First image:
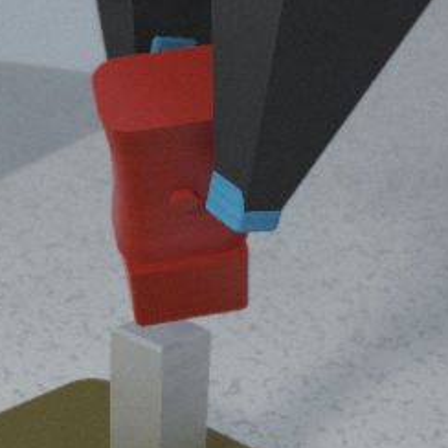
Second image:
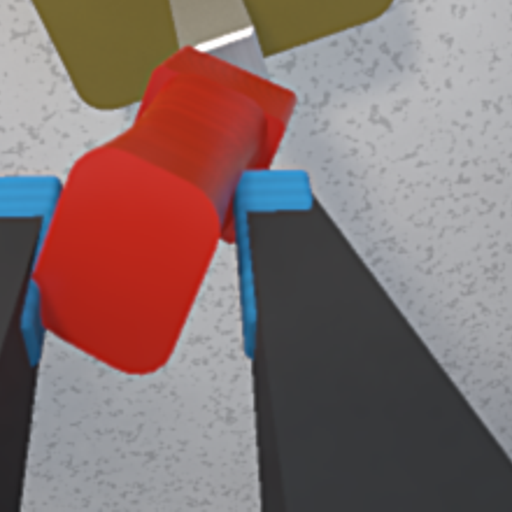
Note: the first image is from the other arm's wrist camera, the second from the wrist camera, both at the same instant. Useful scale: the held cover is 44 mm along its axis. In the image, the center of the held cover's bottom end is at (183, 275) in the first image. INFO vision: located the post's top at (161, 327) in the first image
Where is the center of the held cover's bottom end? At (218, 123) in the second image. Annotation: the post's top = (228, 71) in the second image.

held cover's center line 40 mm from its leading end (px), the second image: (133, 244)
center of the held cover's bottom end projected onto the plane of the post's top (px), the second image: (208, 83)
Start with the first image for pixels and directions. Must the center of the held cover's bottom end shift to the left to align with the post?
yes
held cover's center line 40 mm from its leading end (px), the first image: (171, 106)
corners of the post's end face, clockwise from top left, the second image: (187, 56), (250, 34), (267, 86), (207, 107)
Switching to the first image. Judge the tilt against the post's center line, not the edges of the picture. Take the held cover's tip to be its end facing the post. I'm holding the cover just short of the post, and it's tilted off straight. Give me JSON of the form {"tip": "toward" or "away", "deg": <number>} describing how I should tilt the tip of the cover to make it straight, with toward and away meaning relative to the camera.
{"tip": "toward", "deg": 29}
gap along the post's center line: 11.6 mm
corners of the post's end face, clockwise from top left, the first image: (117, 327), (160, 310), (205, 328), (162, 346)
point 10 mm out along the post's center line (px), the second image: (239, 105)
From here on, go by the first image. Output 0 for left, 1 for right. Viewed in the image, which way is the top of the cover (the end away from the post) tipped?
0
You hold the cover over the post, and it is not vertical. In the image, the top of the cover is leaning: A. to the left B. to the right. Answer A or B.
A
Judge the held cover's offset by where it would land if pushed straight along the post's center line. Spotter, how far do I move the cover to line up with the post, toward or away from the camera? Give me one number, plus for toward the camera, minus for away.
-2.1 mm
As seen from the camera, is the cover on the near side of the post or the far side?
near
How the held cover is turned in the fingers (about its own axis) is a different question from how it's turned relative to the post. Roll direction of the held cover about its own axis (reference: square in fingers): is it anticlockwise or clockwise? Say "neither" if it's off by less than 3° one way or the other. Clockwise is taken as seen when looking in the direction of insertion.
clockwise
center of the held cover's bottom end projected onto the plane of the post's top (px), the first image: (180, 333)
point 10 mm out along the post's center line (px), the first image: (162, 278)
